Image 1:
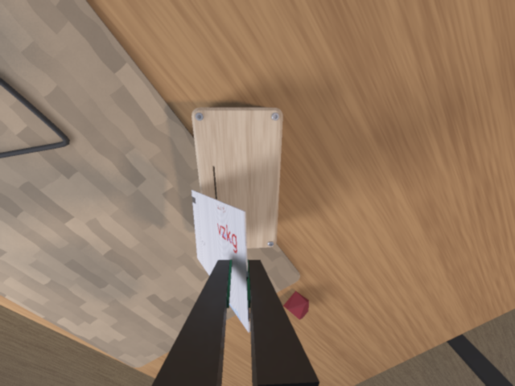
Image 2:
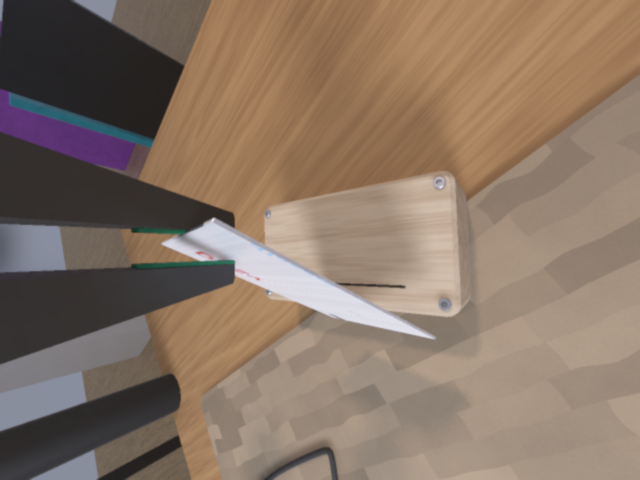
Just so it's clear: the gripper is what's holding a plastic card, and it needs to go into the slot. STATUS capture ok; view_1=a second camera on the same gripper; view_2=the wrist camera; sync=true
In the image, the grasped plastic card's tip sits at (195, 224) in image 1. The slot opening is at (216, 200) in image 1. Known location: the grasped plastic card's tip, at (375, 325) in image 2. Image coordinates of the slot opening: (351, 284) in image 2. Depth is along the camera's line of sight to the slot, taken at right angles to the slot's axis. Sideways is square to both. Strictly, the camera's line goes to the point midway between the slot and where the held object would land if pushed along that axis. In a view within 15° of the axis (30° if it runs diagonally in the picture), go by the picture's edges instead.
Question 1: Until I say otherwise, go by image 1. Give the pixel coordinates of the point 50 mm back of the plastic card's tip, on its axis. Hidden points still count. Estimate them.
(217, 246)

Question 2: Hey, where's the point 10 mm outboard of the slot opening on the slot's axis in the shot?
(215, 206)

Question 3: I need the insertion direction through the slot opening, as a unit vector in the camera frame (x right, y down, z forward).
[-0.09, -0.41, 0.91]

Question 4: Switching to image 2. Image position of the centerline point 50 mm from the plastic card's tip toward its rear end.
(287, 284)

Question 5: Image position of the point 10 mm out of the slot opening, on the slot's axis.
(341, 286)

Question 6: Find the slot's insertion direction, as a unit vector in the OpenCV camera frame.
[0.59, 0.02, 0.81]

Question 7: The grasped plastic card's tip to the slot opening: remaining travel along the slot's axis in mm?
8.5 mm

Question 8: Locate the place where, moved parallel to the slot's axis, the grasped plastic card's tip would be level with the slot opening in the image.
(383, 321)

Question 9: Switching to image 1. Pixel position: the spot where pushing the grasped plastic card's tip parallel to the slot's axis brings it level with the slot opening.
(197, 219)

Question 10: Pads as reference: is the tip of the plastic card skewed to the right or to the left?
left

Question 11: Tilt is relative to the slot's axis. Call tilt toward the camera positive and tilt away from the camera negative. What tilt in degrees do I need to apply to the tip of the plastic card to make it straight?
+22°

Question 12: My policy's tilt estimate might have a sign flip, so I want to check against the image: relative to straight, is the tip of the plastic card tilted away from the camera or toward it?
The tip is tilted away from the camera.

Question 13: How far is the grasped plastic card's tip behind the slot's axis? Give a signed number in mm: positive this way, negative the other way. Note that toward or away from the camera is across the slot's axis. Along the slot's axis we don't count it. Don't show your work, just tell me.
20.7

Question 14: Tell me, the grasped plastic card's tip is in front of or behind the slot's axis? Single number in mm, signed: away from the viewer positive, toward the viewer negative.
20.7

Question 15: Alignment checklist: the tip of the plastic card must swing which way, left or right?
right

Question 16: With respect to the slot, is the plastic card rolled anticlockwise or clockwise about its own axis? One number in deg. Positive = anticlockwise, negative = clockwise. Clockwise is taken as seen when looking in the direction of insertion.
-3

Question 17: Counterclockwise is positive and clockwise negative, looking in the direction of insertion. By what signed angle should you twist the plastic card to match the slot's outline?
+3°
